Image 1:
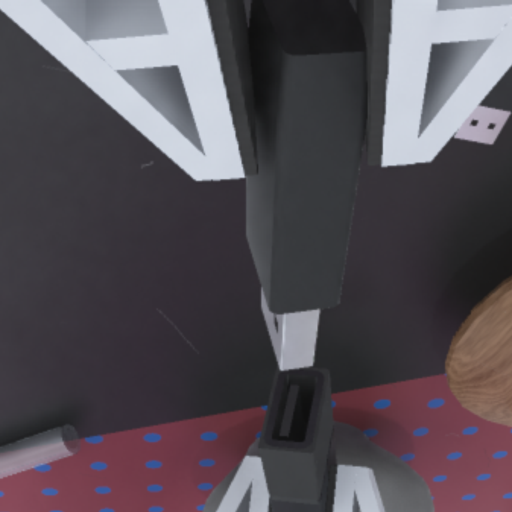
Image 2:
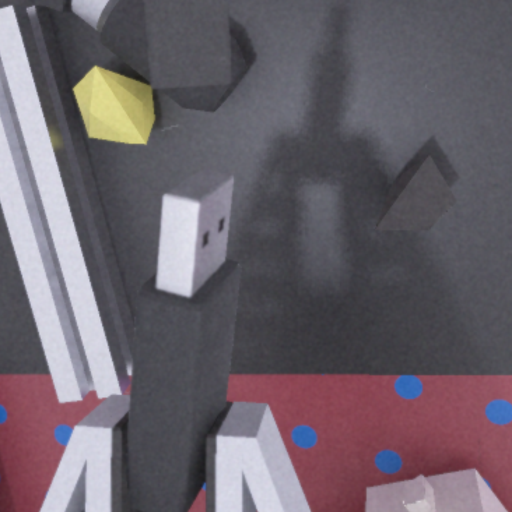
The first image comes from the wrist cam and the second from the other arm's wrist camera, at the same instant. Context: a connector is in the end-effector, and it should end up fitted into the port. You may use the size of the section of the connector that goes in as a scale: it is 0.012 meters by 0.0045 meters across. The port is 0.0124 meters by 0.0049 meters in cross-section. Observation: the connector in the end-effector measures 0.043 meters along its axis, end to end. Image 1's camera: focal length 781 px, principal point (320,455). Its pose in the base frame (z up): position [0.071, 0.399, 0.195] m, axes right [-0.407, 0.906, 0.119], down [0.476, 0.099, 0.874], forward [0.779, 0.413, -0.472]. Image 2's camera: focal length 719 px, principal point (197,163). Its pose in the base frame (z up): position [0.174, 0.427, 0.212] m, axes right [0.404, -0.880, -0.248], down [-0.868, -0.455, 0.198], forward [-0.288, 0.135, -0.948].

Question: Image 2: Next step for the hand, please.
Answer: Swing the connector's rear end 8 degrees right, pivoting on its tip. Roll it 24 degrees clockwise, as seen from its rear end. Shift the connector 1.7 mm toward the camera. Then push it straight in.
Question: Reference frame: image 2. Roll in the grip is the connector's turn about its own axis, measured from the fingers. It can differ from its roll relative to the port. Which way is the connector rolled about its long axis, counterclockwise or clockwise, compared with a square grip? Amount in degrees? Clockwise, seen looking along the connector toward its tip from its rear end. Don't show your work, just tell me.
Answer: Counterclockwise, 12 degrees
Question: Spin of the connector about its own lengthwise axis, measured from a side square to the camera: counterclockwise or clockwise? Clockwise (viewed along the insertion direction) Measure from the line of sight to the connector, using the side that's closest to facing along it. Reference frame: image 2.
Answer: Counterclockwise
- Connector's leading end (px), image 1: (286,335)
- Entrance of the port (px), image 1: (294,407)
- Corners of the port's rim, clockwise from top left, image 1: (286,374), (317,376), (304,442), (270,439)
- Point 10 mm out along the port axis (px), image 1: (288,362)
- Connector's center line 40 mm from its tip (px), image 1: (308,45)
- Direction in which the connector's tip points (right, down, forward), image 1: [-0.09, 0.54, 0.84]
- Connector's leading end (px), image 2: (200,183)
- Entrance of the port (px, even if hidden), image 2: (190,72)
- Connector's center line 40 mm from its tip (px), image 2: (175,462)
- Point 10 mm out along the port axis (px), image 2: (196,158)
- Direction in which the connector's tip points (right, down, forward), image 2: [0.08, -0.95, -0.29]
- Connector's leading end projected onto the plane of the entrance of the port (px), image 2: (193,70)
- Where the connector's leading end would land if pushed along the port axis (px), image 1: (295,398)
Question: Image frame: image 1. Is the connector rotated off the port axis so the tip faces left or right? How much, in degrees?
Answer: Left, 8 degrees
